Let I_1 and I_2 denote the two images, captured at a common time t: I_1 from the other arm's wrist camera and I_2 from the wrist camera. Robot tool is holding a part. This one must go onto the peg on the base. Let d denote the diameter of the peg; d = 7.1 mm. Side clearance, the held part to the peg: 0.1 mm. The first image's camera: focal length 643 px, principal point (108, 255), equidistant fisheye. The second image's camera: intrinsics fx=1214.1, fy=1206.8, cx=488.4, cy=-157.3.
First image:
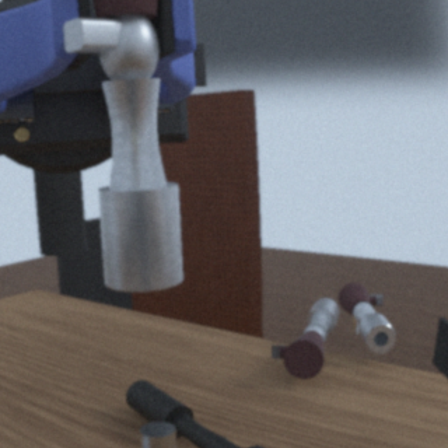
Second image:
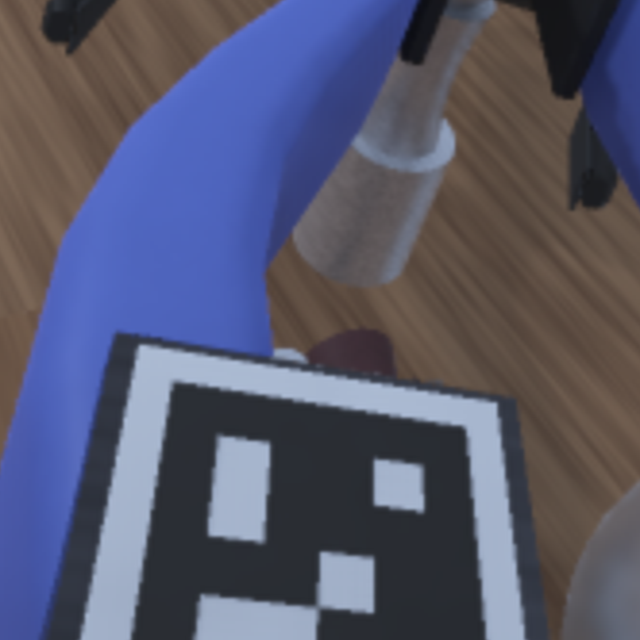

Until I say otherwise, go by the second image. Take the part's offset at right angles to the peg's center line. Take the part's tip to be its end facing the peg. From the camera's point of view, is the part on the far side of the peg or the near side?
The near side
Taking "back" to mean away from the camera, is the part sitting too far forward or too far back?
too far forward
